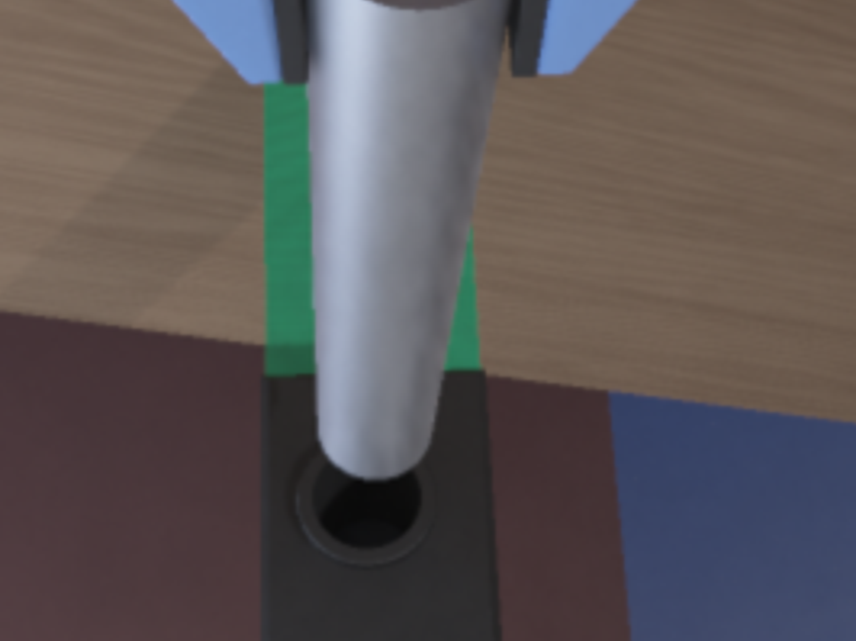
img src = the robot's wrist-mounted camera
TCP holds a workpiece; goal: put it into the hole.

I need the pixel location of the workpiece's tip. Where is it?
(375, 425)

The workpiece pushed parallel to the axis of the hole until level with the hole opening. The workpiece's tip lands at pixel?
(377, 491)

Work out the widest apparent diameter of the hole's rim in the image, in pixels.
110 px

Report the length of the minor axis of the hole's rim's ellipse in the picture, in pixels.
102 px

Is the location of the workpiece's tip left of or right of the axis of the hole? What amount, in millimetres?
right, 1.8 mm

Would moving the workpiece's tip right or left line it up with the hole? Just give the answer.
left

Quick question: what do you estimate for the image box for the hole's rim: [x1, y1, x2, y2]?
[312, 446, 421, 548]

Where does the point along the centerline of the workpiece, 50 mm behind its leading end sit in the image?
(389, 235)

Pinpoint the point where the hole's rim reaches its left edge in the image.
(312, 499)

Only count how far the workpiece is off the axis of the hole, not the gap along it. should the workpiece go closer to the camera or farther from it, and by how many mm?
closer to the camera, 0.9 mm

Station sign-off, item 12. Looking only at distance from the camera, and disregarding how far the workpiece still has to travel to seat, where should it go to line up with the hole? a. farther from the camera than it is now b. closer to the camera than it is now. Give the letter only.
b

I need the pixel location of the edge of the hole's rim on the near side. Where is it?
(368, 548)

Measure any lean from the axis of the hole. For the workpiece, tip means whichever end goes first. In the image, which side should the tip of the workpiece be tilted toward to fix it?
Right

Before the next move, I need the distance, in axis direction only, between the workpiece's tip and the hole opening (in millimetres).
27.0 mm

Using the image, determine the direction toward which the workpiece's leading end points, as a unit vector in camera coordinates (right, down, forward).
[-0.04, 0.28, 0.96]

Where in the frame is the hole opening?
(366, 497)

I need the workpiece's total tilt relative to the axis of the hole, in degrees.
3°
